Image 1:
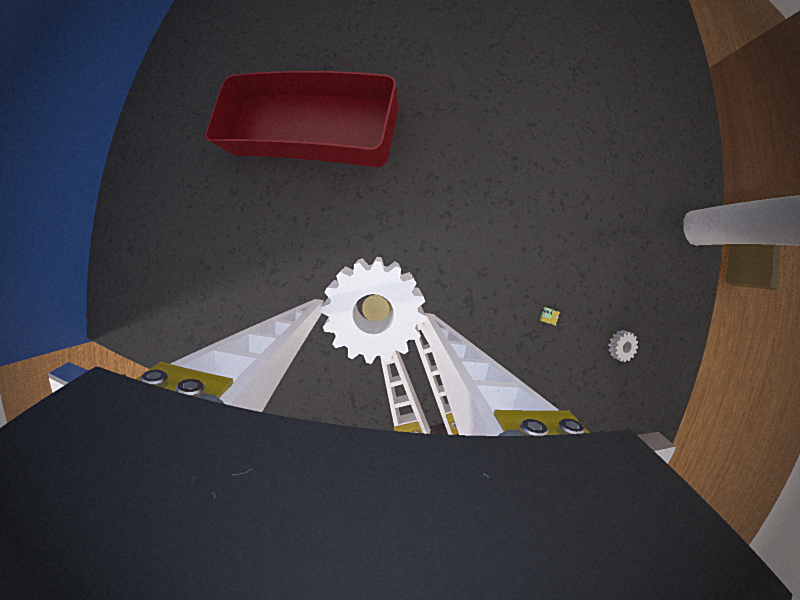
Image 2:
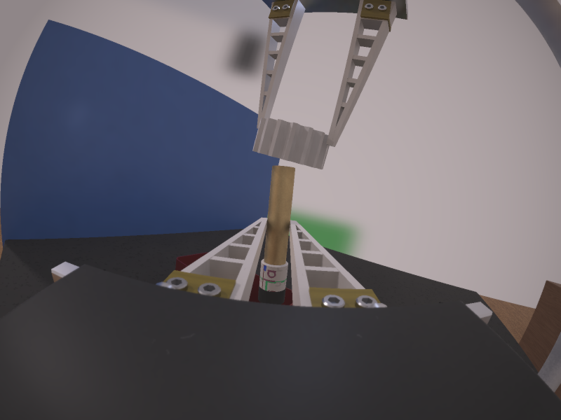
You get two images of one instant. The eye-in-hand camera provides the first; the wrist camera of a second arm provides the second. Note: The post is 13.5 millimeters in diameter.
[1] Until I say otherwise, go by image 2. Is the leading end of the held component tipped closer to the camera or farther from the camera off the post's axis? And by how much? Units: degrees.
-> Farther, 8 degrees

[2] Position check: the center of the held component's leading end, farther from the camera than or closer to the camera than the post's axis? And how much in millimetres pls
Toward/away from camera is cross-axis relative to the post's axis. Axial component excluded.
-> Farther, 3.0 mm

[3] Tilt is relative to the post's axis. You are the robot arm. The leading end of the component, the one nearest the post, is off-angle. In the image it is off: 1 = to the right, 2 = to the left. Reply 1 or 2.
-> 2

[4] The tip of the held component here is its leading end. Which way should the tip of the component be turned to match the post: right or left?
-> Right

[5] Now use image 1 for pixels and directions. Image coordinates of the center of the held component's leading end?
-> (374, 303)

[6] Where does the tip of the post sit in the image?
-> (375, 308)

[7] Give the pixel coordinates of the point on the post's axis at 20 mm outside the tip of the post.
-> (364, 316)

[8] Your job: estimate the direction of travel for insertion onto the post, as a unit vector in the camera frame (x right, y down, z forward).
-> [0.16, -0.13, 0.98]

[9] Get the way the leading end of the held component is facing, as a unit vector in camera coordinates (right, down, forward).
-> [-0.05, -0.22, 0.97]

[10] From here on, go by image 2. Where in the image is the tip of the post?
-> (283, 167)

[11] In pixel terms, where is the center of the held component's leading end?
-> (287, 159)

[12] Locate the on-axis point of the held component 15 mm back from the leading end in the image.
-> (294, 135)

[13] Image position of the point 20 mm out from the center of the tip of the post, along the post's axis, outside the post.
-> (287, 133)

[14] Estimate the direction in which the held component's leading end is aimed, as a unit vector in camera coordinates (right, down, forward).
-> [-0.26, 0.93, 0.25]

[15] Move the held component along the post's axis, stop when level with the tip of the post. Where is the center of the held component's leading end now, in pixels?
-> (286, 167)

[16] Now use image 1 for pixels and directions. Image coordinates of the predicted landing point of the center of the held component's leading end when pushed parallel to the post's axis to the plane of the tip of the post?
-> (377, 301)
